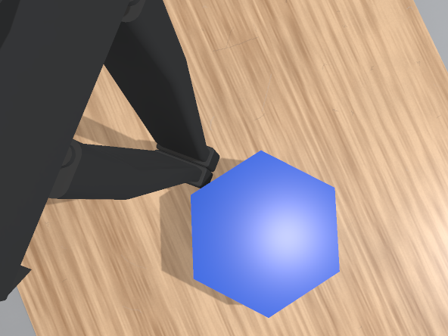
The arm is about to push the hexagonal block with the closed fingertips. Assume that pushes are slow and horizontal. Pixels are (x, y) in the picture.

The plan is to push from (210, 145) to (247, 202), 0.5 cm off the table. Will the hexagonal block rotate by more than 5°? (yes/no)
no
